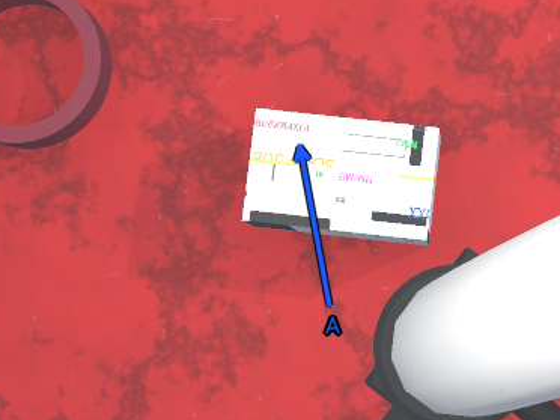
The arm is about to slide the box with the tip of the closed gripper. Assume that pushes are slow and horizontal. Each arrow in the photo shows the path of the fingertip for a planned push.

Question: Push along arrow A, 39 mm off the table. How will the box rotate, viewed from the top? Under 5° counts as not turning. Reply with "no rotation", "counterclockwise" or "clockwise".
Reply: clockwise

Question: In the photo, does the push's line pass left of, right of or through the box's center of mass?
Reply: Left of it

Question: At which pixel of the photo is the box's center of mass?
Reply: [344, 178]

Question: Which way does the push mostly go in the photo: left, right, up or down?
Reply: up

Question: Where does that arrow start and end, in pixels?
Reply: From [329, 304] to [300, 147]
